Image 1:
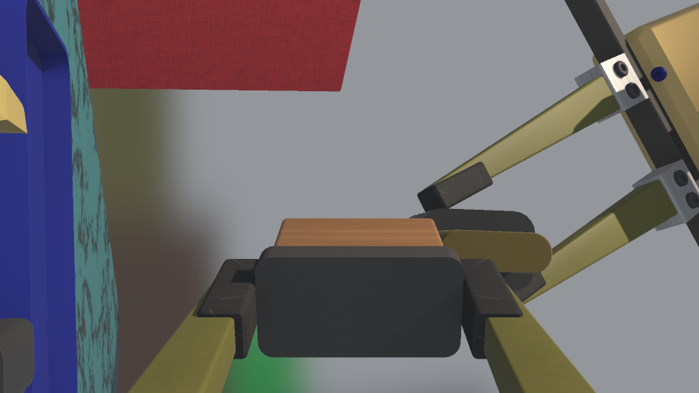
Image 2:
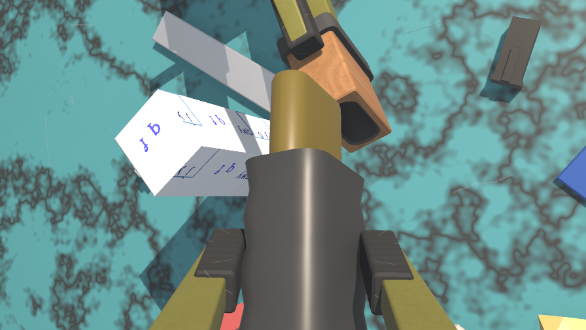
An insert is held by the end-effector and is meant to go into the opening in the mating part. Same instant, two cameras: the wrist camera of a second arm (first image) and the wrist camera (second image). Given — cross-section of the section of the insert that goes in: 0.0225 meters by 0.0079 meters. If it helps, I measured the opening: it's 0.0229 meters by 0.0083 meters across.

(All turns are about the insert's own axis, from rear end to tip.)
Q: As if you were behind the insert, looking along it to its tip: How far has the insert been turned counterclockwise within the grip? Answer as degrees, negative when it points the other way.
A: 29
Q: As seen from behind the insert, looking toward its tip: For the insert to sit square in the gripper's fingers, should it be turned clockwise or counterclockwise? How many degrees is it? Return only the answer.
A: Clockwise, 29°
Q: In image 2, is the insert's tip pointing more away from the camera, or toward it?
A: Away
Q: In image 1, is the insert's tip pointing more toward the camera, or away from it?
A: Toward
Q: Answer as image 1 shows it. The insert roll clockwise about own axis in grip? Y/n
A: Yes
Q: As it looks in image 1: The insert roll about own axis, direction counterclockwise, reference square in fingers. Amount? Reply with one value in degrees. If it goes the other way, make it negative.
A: -29
